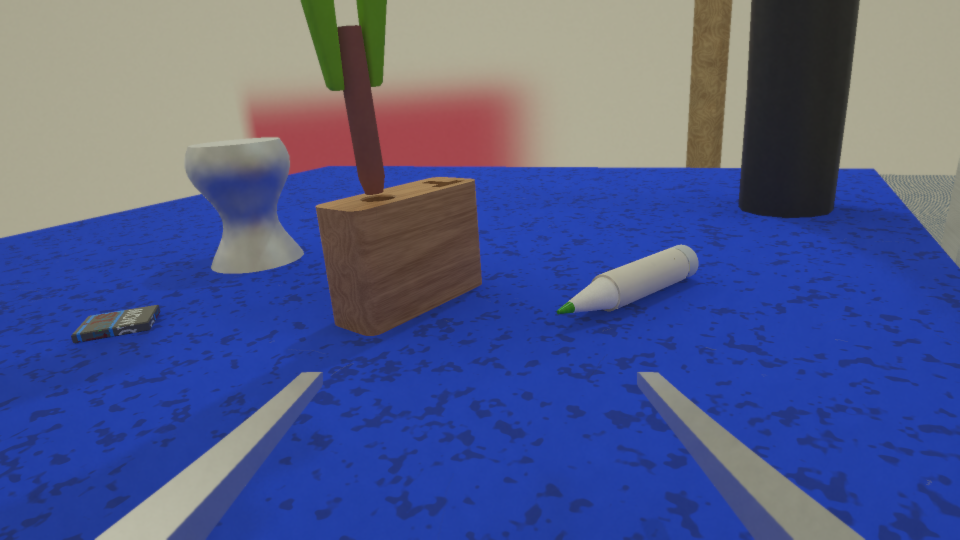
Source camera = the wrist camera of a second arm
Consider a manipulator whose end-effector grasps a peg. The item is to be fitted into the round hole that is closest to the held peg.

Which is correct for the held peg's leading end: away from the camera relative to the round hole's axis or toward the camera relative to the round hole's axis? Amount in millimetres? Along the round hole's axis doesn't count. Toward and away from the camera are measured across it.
Unclear from this view: probably between 1.0 mm toward and 11.0 mm away. A closer look or another angle would help.
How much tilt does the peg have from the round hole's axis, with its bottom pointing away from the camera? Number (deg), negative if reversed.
1.0
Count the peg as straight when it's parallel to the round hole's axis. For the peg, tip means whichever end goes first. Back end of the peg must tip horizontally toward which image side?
Right
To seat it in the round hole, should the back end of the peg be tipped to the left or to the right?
right
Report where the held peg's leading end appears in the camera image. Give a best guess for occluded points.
(374, 192)
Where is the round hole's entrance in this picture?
(378, 198)
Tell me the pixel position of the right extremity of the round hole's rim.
(395, 196)
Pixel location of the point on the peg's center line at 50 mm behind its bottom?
(356, 84)
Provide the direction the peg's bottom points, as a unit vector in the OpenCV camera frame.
[0.10, 0.94, 0.34]
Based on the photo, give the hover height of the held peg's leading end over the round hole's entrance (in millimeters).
2.6 mm
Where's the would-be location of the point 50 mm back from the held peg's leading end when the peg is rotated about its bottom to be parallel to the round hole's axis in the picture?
(360, 84)
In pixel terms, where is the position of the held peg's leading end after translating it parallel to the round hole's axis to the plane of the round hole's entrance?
(375, 198)
